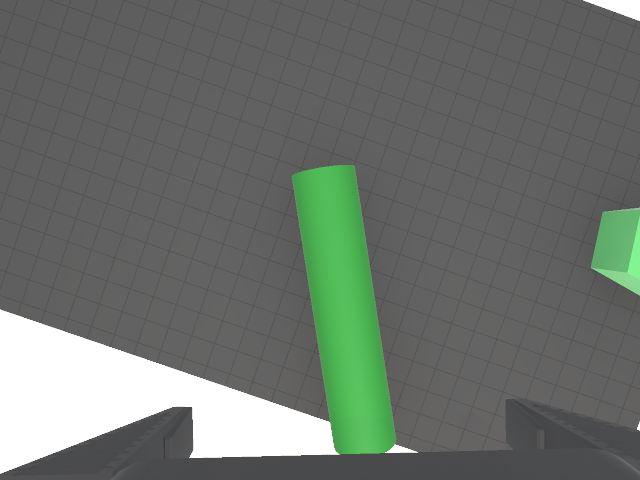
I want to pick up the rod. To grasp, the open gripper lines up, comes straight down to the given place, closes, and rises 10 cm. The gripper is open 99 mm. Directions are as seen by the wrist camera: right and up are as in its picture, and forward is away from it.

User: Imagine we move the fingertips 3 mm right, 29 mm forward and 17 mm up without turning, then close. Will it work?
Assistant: No

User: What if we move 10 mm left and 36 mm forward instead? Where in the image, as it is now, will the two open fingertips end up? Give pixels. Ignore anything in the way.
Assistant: (193, 389) and (442, 383)

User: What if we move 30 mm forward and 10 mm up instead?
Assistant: (215, 369) and (472, 363)

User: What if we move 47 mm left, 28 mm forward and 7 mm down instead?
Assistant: (89, 416) and (351, 410)

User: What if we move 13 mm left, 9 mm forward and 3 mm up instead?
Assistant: (162, 408) and (456, 401)

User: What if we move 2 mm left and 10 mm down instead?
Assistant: (188, 460) and (500, 452)

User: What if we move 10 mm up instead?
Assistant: (193, 395) and (505, 387)
